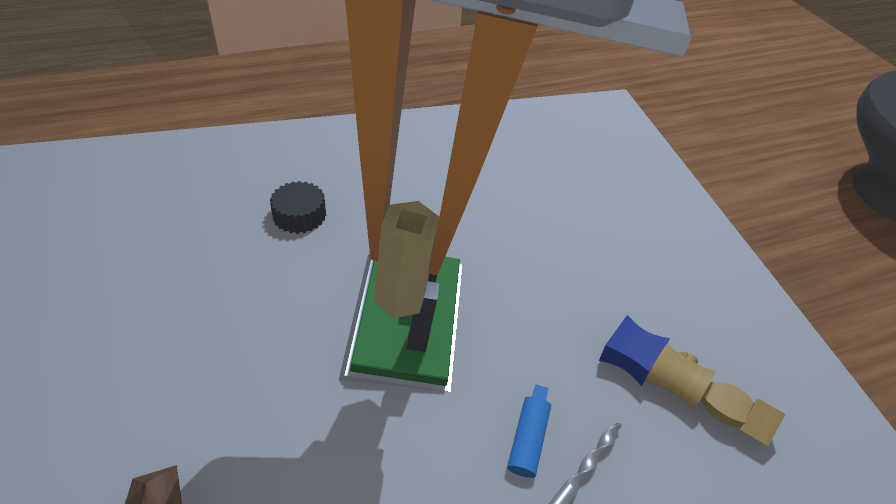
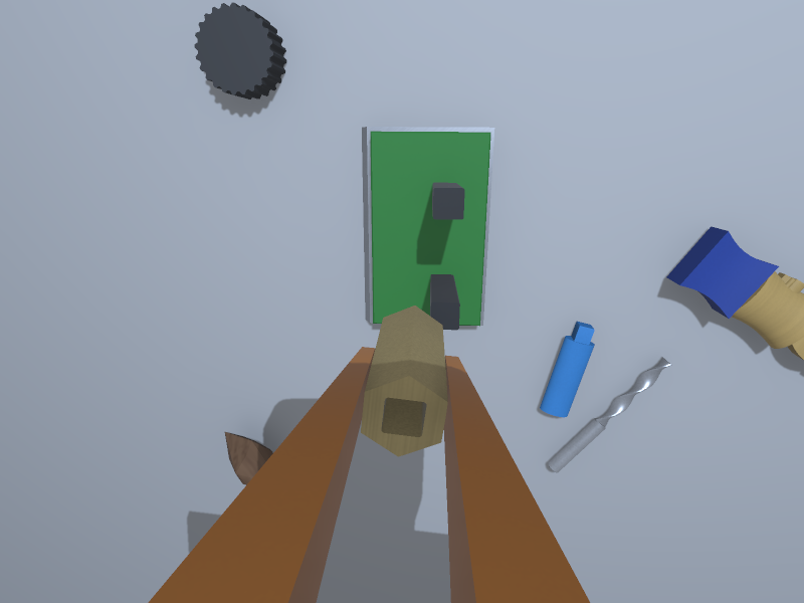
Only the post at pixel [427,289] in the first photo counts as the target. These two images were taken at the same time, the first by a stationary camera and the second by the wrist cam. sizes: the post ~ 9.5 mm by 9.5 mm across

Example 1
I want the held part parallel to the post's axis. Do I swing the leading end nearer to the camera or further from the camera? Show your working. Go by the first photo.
If it were straight, the held part would be seen about 39° from end-on
It's seen about 36° from end-on
Its back end leans 39 - 36 = 3° nearer to the camera, so its leading end points further from the camera
=> nearer

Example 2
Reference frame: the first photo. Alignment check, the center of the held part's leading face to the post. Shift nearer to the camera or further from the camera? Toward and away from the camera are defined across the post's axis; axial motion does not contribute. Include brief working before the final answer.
The first photo: leading end at [399, 297], post at [427, 289]
The second photo: leading end at [410, 336], post at [445, 316]
Let g be the gap along the axis, d the offset away from the first photo's camera, and s the offset to the right in the first photo
s ≈ -11.1 mm
In the first photo it looks -5.4 mm out along the axis: 0.65 g + 0.76 d + 0.02 s = -5.4
In the second photo it looks 5.6 mm out along the axis: 0.32 g - 0.94 d + 0.13 s = 5.6
Solving: g = 0.6 mm, d = -7.3 mm
=> further

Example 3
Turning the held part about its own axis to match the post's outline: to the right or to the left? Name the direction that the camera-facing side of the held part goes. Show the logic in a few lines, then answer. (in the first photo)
Across its leading end, its midline runs from [377, 291] to [422, 303]
Matched to the post, that would run from [376, 293] to [422, 301]
So it's rolled about 7° to the left
=> right

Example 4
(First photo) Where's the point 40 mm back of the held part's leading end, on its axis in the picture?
[409, 234]

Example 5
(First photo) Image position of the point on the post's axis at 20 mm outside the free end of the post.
[433, 258]

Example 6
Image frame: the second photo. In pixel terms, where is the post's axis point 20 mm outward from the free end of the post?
[447, 338]

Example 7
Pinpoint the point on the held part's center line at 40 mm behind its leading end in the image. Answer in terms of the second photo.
[405, 401]

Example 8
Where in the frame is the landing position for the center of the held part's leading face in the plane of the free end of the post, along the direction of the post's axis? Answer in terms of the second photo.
[410, 335]

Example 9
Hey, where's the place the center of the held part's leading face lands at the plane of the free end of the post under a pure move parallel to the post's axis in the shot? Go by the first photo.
[399, 298]
